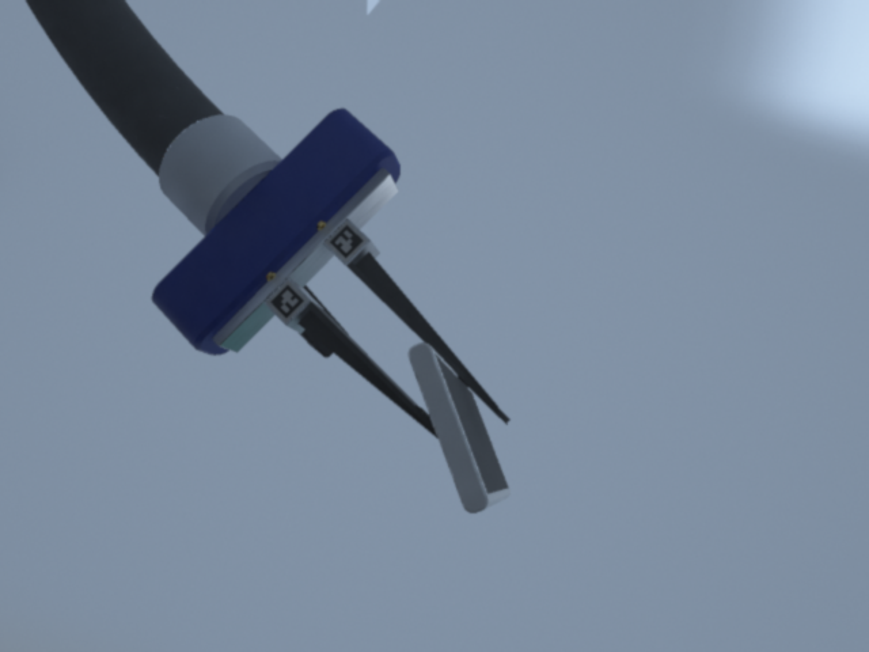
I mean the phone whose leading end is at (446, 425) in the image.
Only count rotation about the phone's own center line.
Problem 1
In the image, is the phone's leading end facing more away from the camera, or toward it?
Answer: toward
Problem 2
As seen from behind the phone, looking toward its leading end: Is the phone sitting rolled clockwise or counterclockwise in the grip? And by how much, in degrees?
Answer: counterclockwise, 24 degrees
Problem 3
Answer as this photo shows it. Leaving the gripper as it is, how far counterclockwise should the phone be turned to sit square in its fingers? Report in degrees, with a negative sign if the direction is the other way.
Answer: 24
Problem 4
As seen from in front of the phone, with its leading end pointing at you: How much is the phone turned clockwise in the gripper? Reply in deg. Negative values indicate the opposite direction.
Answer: 24
